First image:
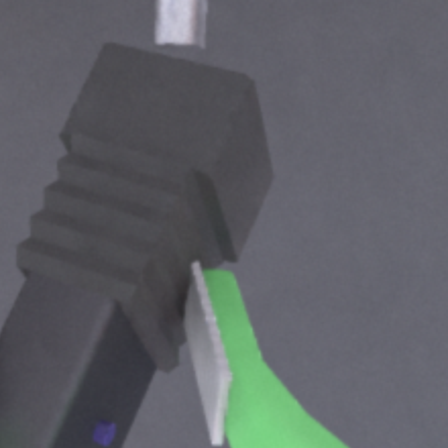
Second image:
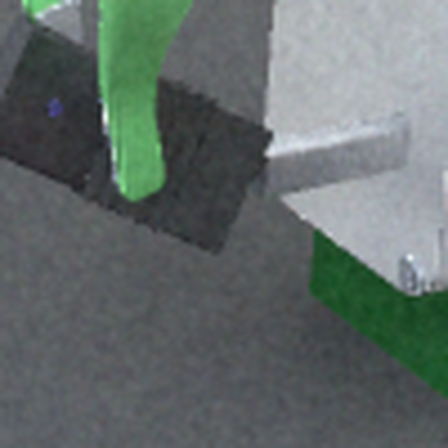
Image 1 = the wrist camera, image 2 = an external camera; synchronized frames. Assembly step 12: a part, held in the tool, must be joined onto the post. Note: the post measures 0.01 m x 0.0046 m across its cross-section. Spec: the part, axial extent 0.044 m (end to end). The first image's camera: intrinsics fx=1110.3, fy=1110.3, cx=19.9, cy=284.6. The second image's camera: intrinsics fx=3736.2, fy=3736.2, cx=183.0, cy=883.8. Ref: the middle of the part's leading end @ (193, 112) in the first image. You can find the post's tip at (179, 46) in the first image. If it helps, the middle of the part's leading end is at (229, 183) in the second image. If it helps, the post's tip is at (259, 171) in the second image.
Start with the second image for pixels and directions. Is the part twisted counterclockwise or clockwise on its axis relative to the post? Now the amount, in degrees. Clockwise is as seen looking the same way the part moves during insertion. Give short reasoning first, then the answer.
Across its leading end, its midline runs from (201, 244) to (258, 122)
Matched to the post, that would run from (198, 240) to (261, 125)
So it's rolled about 9° counterclockwise
Answer: 9° counterclockwise

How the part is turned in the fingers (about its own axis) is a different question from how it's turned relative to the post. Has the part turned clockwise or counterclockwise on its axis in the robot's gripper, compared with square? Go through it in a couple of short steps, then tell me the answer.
Across its leading end, its midline runs from (201, 244) to (258, 122)
Square in the fingers, that would run from (195, 235) to (264, 130)
So it's rolled about 20° counterclockwise
Answer: counterclockwise

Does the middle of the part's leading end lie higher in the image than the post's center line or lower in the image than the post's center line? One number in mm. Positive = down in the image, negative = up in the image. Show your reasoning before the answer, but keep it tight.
Leading end at (229, 183), post at (259, 171)
Gap along the axis ≈ 6.8 mm
Pushed straight on, it lands at (264, 175)
Its miss has a component of 5.7 px down in the image
Scale that way ≈ 6.16 px/mm
Offset = 5.7 / 6.16 = 0.9 mm
Answer: 0.9

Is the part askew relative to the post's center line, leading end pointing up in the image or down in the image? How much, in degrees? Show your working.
Leading end at (229, 183)
30 mm back along its center line: (73, 113)
If it were straight, that would be at (71, 217)
The difference has a component of 101.3 px up in the image
At about 6.36 px/mm, that's 101.3 / 6.36 = 15.9 mm
Its rear end leans asin(15.9 / 30) = 32° that way, so its leading end points down in the image
Answer: 32° down

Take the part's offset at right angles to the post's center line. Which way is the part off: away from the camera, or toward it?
toward

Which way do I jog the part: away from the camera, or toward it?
away

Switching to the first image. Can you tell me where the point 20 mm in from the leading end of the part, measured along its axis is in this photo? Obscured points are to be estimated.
(117, 277)

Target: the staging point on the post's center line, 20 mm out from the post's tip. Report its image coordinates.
(169, 234)

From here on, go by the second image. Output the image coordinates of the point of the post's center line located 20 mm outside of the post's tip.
(155, 193)

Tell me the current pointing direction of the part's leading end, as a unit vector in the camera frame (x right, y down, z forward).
[0.84, 0.29, 0.46]

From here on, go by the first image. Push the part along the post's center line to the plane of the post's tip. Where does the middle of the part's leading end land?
(196, 46)
